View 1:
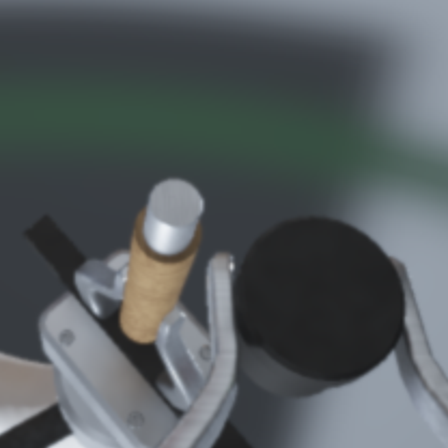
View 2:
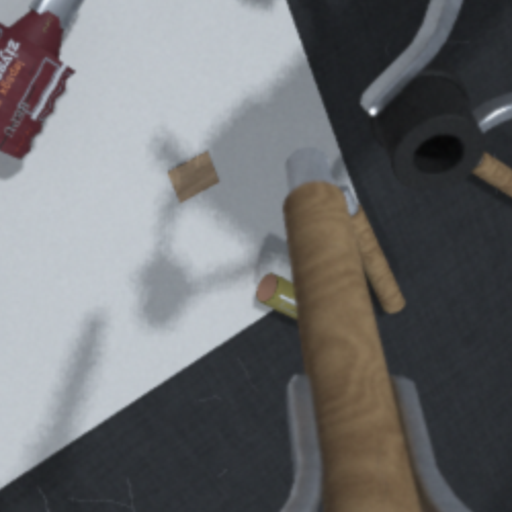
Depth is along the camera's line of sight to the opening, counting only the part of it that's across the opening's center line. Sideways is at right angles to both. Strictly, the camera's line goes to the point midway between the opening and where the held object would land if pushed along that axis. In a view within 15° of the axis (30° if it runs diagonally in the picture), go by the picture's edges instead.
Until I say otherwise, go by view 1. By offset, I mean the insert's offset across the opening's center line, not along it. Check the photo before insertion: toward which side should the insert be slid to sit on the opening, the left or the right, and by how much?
The right, 27.1 mm

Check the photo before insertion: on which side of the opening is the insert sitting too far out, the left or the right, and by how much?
The left, 27.1 mm

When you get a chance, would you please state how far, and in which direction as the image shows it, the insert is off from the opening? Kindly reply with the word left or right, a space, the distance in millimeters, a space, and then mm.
left 27.1 mm

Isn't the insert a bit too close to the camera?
No

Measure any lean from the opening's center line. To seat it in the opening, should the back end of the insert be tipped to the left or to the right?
right

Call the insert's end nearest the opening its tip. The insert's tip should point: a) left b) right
a
